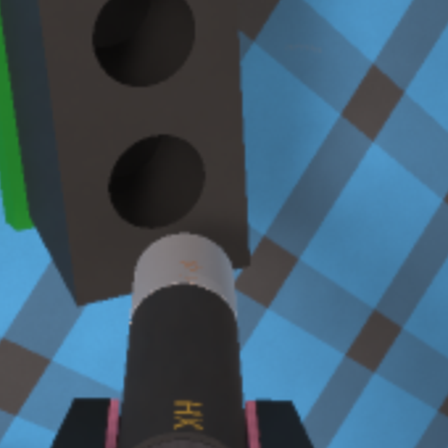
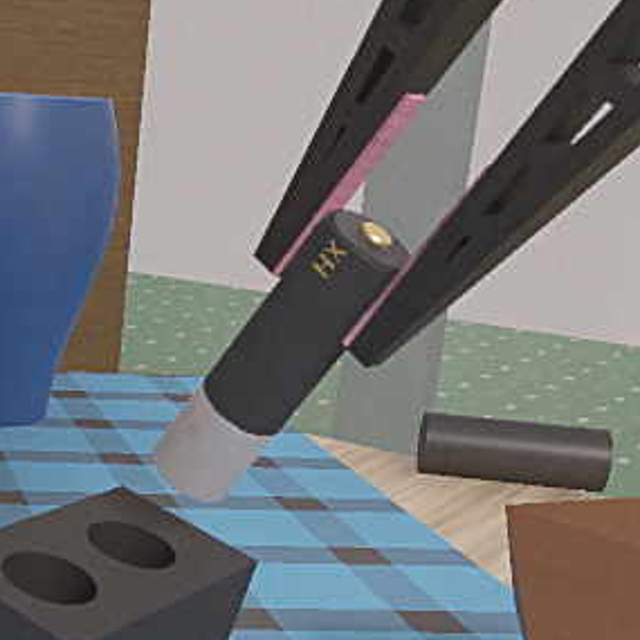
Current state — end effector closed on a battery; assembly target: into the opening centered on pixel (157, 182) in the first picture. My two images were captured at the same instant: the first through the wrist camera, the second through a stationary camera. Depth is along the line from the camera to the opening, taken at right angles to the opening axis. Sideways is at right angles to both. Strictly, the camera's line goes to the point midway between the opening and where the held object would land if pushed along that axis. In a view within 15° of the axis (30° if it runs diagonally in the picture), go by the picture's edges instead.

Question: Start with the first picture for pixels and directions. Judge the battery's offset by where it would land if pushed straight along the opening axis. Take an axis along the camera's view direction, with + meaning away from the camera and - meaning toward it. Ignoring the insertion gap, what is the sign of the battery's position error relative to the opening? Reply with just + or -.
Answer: +
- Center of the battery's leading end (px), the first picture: (184, 277)
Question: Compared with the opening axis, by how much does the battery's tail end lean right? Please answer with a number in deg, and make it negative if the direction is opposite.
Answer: -15
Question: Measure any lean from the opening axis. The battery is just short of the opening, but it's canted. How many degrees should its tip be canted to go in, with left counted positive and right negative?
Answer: +15°
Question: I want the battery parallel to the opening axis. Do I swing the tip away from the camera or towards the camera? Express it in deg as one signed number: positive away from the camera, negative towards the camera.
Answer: -13
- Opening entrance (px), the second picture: (131, 544)
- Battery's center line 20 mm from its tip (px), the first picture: (183, 347)
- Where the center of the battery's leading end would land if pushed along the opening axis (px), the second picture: (167, 533)
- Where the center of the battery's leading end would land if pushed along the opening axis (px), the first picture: (158, 243)
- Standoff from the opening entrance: 11.7 mm
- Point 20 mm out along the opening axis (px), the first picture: (203, 238)
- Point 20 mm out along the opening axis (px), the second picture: (168, 436)
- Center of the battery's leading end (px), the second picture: (188, 472)
